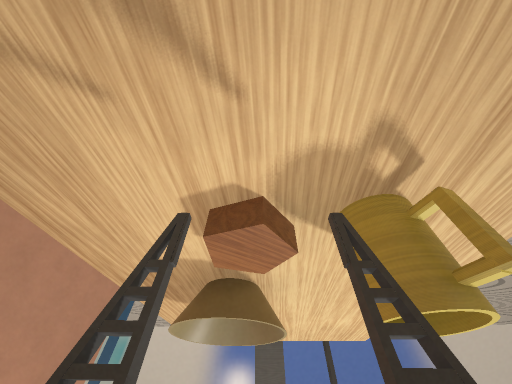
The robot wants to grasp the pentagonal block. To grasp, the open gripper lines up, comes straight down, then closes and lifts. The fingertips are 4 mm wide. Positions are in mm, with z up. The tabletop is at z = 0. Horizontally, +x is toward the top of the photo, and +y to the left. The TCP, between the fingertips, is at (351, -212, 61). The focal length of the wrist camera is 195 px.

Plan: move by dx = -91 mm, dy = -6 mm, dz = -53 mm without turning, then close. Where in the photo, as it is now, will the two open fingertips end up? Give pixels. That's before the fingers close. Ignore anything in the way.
(231, 234) and (297, 234)

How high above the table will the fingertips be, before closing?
8 mm

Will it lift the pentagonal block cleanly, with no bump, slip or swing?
No

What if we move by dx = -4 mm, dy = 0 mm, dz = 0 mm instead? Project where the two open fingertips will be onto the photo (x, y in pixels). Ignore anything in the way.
(192, 220) and (326, 221)

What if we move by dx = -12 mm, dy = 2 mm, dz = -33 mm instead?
(205, 188) and (307, 188)

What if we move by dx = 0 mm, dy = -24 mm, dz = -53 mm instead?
(246, 156) and (344, 155)

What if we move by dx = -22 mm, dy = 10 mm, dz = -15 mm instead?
(189, 218) and (297, 218)

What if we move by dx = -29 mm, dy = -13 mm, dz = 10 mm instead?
(222, 264) and (344, 264)

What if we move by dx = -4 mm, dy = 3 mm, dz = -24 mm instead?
(196, 188) and (310, 188)

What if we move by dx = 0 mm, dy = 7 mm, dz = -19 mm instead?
(186, 188) and (305, 188)

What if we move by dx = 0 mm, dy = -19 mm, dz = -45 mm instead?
(237, 162) and (339, 161)
